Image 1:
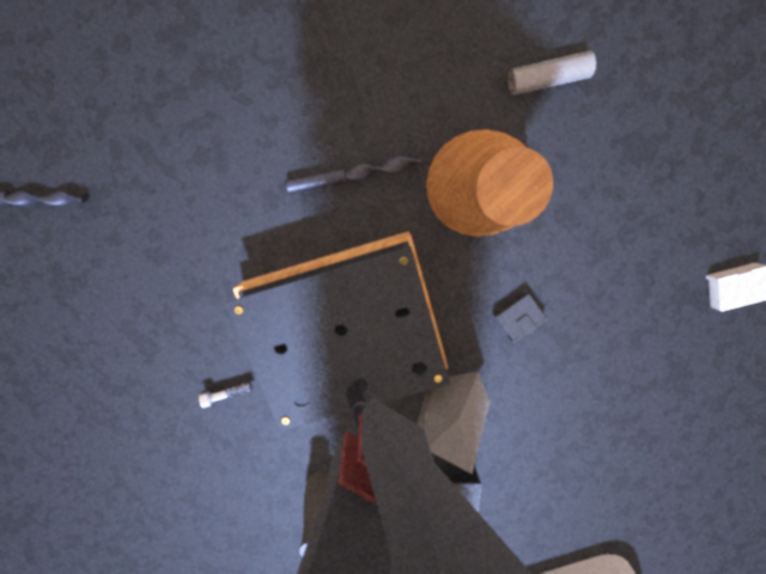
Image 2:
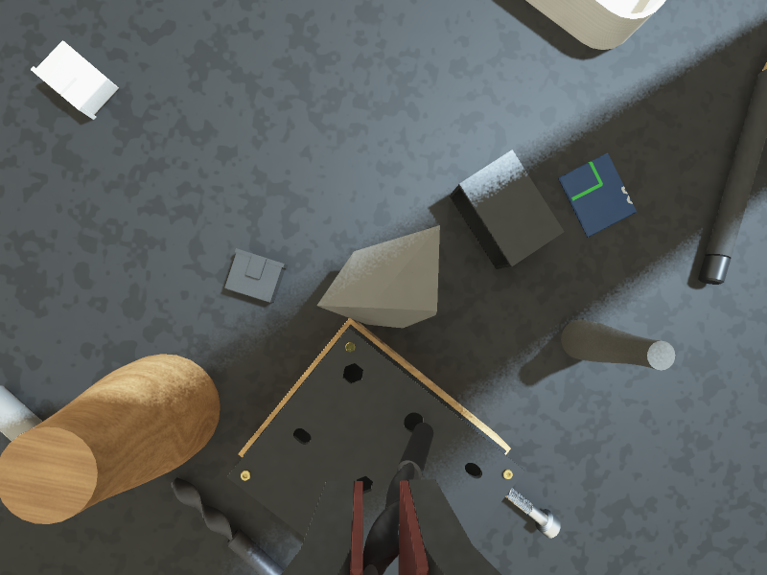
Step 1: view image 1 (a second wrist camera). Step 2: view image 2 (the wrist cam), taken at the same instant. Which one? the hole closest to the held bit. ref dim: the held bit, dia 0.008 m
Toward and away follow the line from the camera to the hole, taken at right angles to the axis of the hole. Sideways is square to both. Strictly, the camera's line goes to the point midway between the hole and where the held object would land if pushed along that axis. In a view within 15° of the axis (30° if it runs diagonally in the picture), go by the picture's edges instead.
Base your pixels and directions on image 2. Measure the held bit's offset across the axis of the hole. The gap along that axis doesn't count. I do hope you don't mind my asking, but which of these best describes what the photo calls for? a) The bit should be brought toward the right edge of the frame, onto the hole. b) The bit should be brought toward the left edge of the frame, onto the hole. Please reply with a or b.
b

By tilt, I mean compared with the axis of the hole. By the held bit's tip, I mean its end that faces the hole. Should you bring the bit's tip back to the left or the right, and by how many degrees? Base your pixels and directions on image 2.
The left, 17.5°

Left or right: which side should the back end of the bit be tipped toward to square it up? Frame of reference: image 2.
Right

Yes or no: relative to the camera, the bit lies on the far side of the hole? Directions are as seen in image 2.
Yes

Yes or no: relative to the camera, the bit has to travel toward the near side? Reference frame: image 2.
Yes

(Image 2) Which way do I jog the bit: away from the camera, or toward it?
toward
